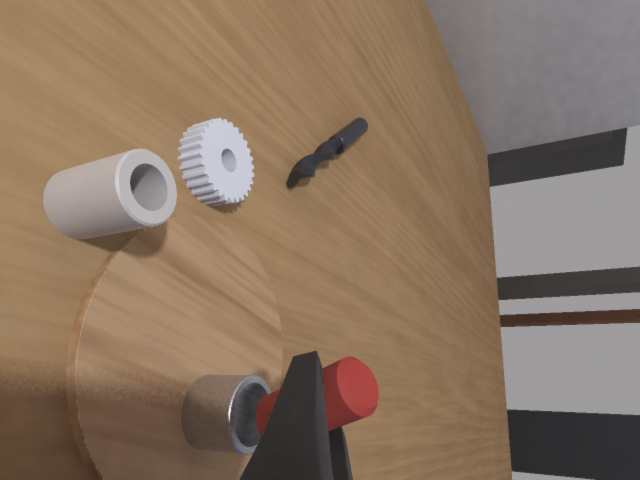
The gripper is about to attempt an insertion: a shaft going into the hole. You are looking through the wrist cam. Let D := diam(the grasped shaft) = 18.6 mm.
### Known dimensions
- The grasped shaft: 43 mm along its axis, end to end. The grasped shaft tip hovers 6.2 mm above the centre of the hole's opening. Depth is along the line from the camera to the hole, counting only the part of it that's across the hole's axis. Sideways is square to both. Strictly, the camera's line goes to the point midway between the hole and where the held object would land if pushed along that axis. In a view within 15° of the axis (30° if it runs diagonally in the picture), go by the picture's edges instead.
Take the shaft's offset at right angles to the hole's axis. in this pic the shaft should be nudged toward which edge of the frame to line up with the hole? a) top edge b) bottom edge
a
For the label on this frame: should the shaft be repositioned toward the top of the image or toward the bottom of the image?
Top
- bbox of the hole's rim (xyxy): [233, 382, 270, 447]
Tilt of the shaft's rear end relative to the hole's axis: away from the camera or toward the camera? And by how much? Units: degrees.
toward, 17 deg
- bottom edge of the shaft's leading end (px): (274,443)
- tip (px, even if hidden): (272,422)
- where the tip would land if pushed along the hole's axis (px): (258,421)
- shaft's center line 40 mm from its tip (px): (355,386)
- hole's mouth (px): (253,414)
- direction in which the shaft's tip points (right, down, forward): [-0.69, 0.48, 0.54]
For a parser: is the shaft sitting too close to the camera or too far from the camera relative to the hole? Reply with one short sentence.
It is too far from the camera.
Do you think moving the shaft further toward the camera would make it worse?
No
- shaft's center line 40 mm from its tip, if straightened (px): (378,429)
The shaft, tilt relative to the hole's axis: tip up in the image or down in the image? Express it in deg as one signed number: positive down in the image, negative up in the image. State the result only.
17
